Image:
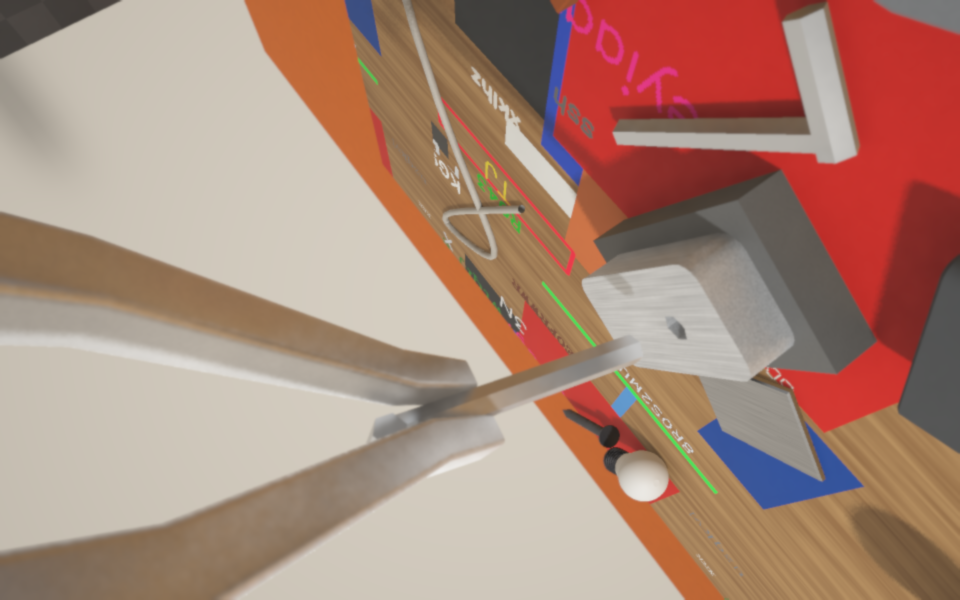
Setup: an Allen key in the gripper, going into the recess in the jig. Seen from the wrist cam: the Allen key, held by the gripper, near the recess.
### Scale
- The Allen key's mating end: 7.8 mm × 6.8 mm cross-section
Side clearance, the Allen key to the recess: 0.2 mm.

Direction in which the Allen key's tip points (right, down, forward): [0.86, -0.24, 0.44]
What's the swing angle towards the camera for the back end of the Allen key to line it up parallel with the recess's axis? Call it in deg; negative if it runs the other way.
-18
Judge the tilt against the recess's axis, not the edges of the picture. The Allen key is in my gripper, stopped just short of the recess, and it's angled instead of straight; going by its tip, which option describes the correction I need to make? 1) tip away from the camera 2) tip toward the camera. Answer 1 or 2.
2
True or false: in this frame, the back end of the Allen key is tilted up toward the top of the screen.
True
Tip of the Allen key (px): [634, 348]
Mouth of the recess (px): [675, 327]
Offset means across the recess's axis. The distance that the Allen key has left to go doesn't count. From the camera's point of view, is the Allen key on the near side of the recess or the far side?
The far side.
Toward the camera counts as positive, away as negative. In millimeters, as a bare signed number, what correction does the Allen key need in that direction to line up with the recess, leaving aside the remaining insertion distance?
1.4
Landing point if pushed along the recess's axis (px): [668, 322]
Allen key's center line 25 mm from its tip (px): [555, 376]
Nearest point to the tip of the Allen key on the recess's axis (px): [640, 353]
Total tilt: 22°
